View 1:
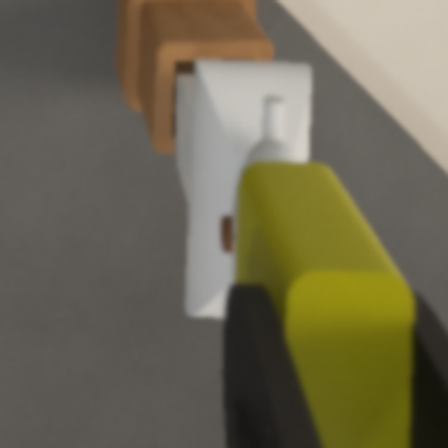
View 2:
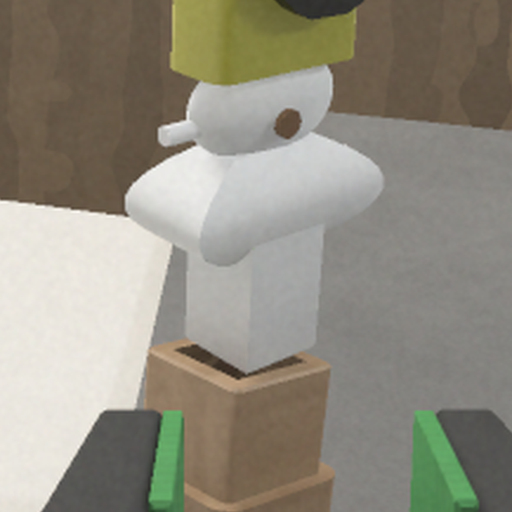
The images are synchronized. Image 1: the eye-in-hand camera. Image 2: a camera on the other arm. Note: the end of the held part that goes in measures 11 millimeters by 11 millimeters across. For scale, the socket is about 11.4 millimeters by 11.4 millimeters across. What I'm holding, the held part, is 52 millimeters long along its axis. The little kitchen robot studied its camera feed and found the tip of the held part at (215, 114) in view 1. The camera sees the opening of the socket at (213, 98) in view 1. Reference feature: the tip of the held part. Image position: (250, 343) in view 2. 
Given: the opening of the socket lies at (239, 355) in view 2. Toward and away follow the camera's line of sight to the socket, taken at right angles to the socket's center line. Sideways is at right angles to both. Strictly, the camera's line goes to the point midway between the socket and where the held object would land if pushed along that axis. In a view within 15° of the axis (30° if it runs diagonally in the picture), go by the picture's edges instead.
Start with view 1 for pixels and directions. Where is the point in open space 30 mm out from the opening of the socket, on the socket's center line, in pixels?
(290, 256)

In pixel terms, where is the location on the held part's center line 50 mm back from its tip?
(337, 393)

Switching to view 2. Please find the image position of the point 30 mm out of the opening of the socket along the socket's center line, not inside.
(262, 106)

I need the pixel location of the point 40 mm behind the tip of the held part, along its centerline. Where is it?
(266, 16)

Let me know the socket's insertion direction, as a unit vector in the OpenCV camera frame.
[-0.08, 0.93, 0.37]

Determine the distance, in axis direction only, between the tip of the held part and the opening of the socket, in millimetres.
1.2 mm

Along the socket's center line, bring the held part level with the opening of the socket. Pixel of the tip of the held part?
(249, 352)

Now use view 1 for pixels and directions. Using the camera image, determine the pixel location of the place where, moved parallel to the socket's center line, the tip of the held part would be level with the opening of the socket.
(213, 109)

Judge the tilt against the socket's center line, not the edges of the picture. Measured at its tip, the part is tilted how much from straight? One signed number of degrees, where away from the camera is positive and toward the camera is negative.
+9°

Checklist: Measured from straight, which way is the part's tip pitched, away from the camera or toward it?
The tip is pitched 9° away from the camera.

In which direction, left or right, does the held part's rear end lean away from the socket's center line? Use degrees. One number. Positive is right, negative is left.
-1

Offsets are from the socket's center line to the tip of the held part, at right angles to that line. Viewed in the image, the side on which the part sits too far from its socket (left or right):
Left

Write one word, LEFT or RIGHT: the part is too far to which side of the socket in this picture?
LEFT

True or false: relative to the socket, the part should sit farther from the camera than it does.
False

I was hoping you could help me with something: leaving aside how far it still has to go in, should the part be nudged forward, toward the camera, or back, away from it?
forward

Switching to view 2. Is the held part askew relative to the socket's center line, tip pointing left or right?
Right
